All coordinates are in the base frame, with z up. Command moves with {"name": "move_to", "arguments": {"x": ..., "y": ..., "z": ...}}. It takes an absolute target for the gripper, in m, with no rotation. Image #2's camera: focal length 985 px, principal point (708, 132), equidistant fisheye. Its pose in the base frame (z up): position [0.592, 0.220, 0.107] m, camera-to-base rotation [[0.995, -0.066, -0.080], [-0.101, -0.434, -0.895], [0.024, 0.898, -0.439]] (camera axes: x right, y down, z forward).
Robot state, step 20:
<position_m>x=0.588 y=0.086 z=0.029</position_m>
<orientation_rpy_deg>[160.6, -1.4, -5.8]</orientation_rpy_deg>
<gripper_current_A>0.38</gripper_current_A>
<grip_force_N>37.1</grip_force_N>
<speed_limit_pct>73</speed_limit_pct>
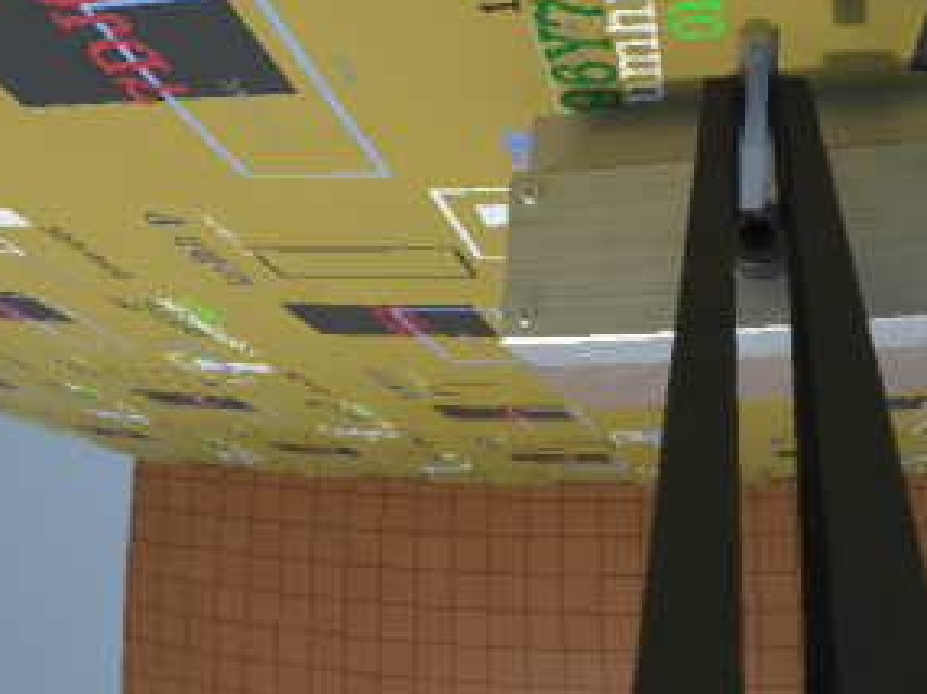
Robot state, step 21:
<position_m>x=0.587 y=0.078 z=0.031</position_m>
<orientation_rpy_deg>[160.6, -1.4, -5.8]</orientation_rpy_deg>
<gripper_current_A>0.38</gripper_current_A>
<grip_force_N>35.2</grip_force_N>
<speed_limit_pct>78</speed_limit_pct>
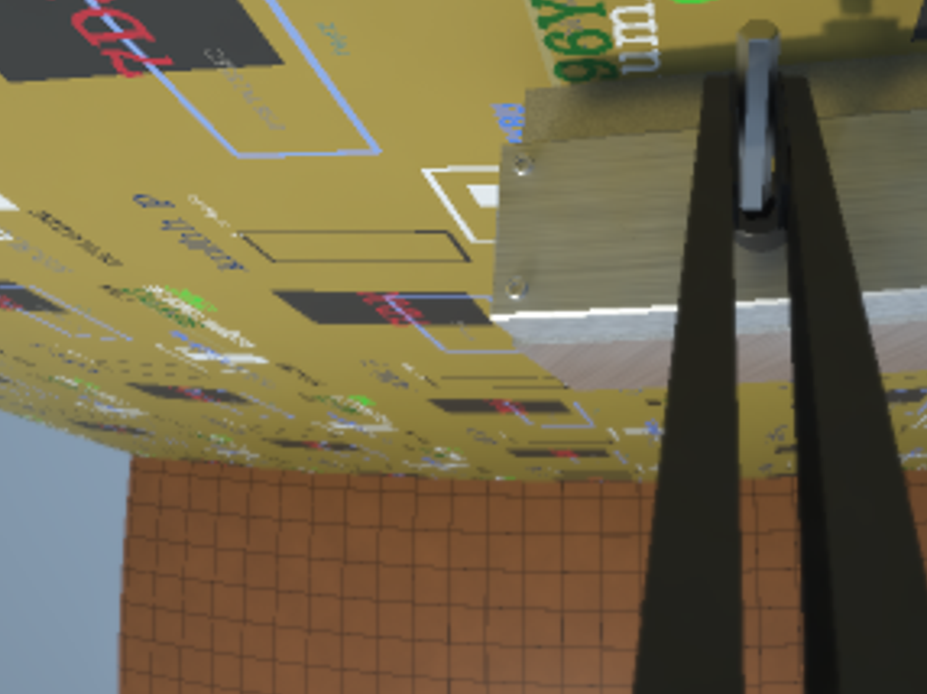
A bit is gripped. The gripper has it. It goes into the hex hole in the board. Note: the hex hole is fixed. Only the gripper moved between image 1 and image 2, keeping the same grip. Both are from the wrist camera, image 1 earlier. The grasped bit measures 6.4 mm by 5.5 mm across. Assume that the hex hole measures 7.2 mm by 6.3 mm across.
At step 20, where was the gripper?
x=0.588 y=0.086 z=0.029

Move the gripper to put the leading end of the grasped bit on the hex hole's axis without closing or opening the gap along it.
{"name": "move_to", "arguments": {"x": 0.588, "y": 0.078, "z": 0.031}}

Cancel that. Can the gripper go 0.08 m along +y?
{"name": "move_to", "arguments": {"x": 0.587, "y": 0.158, "z": 0.031}}

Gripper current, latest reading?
0.38 A
